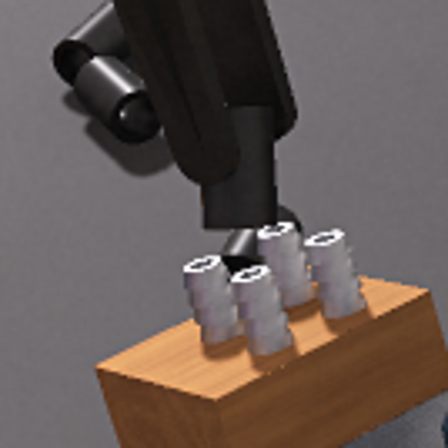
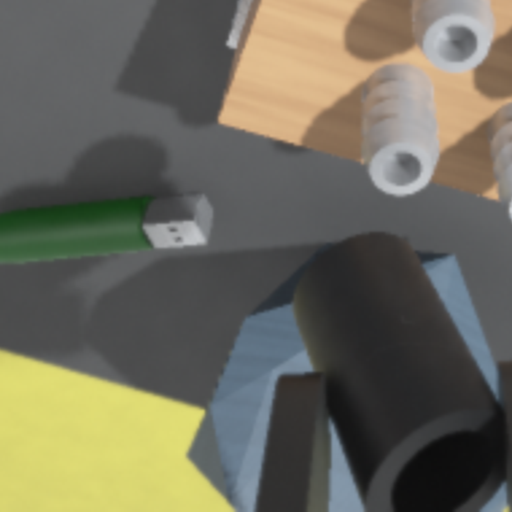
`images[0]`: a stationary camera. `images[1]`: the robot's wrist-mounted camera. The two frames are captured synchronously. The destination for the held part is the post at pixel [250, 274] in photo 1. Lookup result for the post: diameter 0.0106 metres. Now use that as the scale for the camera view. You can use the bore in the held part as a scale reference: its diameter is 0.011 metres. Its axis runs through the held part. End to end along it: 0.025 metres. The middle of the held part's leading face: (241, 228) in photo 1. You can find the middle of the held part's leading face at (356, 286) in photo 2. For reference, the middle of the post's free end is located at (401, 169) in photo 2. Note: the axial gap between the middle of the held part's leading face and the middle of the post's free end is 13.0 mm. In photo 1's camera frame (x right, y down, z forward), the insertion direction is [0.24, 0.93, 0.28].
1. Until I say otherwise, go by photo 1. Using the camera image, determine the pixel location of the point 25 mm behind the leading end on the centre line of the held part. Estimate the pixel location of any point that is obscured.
(233, 110)
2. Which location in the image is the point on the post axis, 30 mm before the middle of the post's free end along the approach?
(210, 145)
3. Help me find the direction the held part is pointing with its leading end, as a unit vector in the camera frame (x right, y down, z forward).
[0.07, 1.00, -0.01]
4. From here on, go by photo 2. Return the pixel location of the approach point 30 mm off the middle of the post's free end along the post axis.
(410, 366)
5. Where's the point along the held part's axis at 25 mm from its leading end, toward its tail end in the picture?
(442, 473)
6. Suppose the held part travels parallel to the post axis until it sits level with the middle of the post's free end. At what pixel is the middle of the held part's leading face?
(358, 210)
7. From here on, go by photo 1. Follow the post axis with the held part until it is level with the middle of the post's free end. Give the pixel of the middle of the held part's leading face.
(258, 284)
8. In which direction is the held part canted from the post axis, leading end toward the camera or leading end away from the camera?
Toward
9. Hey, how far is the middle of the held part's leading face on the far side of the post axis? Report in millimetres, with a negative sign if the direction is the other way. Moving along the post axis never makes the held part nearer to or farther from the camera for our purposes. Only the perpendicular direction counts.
-8.6
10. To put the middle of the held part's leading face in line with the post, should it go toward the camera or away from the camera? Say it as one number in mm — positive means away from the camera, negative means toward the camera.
8.6
